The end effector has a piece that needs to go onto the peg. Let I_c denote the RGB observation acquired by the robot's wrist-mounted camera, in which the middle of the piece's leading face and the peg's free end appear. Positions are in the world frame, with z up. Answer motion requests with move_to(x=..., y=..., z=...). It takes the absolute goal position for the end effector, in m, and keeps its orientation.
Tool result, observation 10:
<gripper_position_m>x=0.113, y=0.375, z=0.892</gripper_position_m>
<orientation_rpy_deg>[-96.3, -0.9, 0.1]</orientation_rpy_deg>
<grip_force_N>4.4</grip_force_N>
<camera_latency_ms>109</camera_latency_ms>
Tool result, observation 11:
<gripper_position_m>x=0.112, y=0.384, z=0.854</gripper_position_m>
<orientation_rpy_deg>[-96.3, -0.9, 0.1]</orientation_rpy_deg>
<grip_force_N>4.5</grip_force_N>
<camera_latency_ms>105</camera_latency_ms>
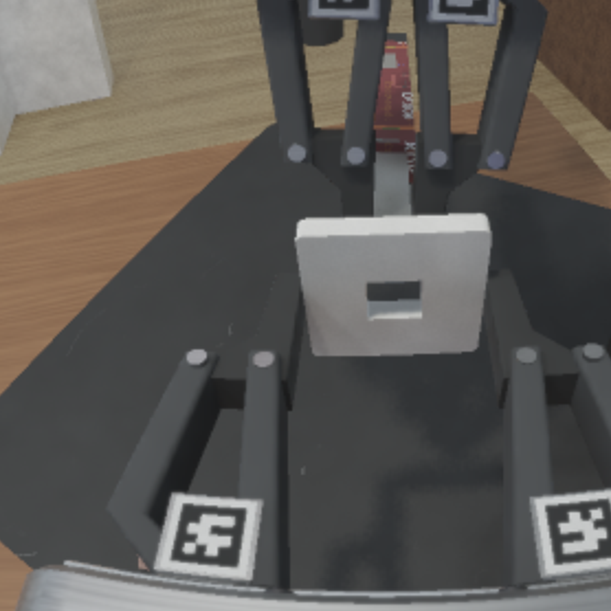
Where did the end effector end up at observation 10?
x=0.113, y=0.375, z=0.892
